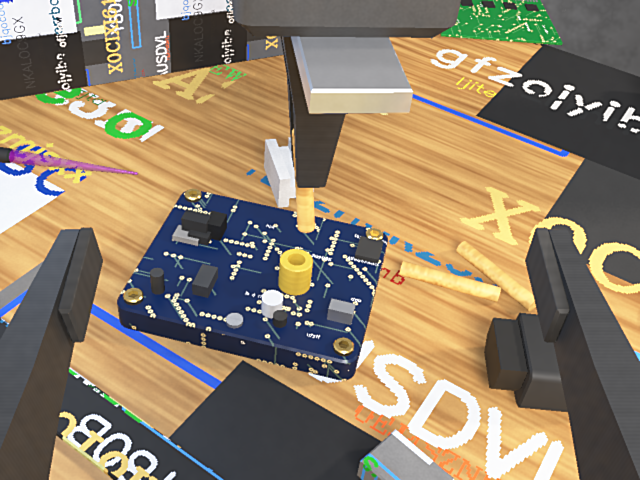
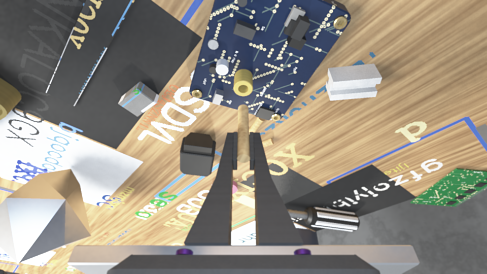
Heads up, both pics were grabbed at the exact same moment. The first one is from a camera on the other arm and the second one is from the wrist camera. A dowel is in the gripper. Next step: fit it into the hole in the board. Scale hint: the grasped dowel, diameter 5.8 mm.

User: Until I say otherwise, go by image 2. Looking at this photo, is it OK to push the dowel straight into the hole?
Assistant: No. Tilt the dowel's tail end 6.4 degrees to the far side, pivoting on its leading end. Shift the dowel 2.3 mm to the near side. Then push it straight in.
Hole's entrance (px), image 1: (296, 259)
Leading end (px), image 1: (306, 227)
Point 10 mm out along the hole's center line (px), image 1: (298, 238)
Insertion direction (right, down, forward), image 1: [-0.08, 0.74, 0.67]
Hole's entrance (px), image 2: (243, 89)
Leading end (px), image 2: (243, 108)
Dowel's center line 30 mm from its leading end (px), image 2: (243, 146)
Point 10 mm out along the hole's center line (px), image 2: (243, 100)
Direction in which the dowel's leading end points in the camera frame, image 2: [0.00, -0.68, 0.74]
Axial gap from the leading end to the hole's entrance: 14.7 mm
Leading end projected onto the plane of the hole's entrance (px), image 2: (243, 92)
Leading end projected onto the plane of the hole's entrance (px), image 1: (303, 258)
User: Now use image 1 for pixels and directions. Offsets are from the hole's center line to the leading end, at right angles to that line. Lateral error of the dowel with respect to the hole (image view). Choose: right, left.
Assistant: Right
